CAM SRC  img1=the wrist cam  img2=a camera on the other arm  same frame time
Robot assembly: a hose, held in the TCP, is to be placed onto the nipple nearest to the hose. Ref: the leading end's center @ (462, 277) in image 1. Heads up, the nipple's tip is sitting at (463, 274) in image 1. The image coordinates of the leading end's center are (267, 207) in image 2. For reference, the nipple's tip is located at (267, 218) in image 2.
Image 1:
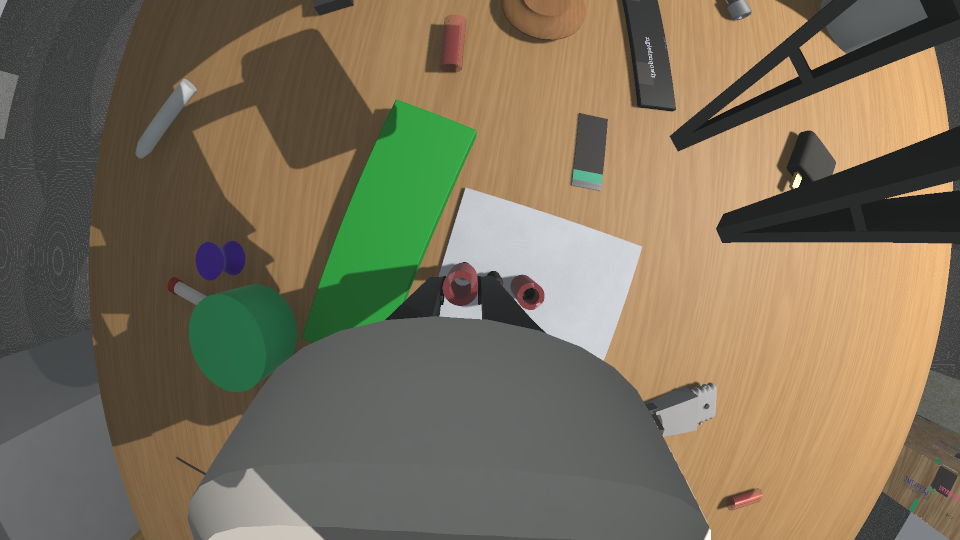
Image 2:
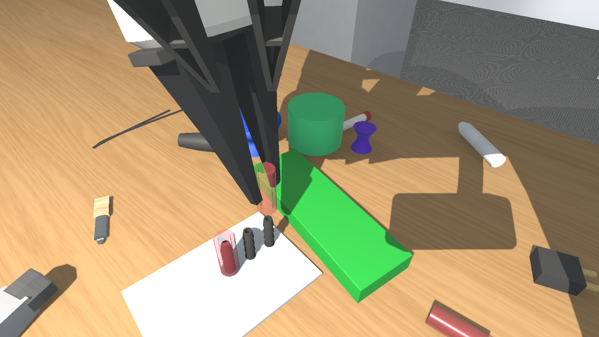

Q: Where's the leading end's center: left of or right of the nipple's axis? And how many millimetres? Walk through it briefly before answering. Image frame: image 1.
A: Leading end at (462, 277), nipple at (463, 274)
Gap along the axis ≈ 11.2 mm
Pushed straight on, it lands at (463, 274)
Its miss has a component of 0.0 px left
Scale that way ≈ 1.96 px/mm
Offset = 0.0 / 1.96 = 0.0 mm
So: 0.0 mm
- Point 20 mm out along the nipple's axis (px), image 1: (462, 279)
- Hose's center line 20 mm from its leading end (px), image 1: (461, 282)
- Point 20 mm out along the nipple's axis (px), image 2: (266, 199)
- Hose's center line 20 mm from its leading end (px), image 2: (265, 187)
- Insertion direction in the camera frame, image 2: [-0.02, 0.77, 0.64]
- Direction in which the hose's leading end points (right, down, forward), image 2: [-0.01, 0.77, 0.64]
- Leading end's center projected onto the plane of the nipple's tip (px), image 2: (267, 218)

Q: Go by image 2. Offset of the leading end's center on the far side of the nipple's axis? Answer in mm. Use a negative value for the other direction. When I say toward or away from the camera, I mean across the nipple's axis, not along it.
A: 0.0
